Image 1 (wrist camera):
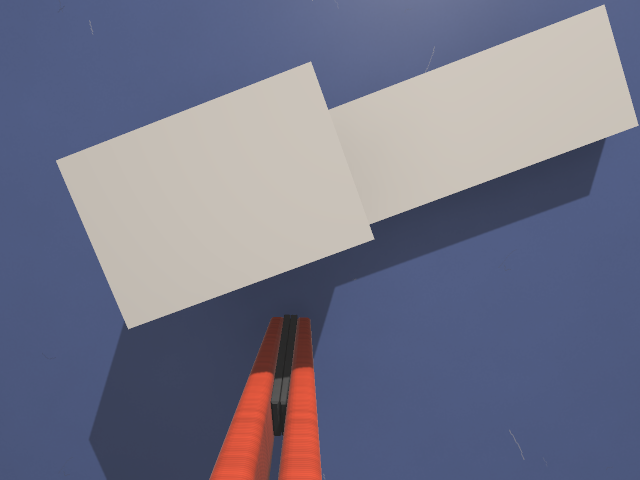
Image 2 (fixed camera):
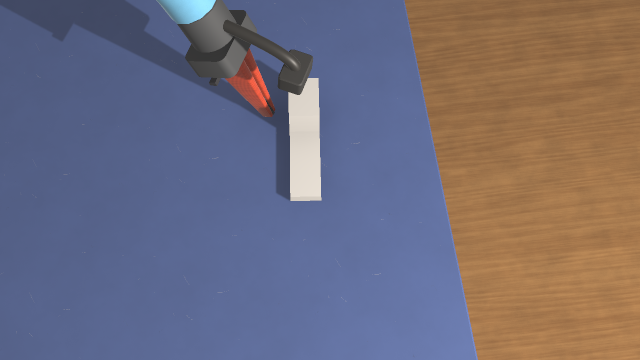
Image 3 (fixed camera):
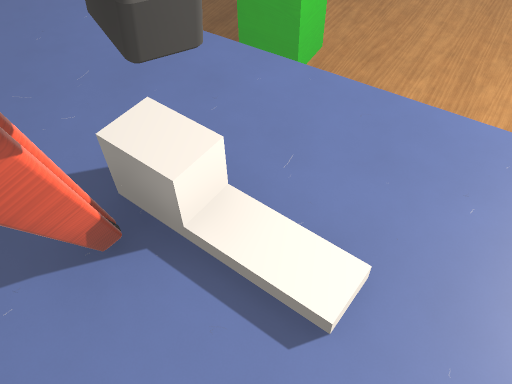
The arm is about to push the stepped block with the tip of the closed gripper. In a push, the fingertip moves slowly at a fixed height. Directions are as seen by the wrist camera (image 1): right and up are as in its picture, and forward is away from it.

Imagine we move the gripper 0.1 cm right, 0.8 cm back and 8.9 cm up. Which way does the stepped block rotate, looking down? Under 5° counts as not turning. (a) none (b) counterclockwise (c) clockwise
c

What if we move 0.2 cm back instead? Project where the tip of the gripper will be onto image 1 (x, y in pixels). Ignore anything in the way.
(291, 331)
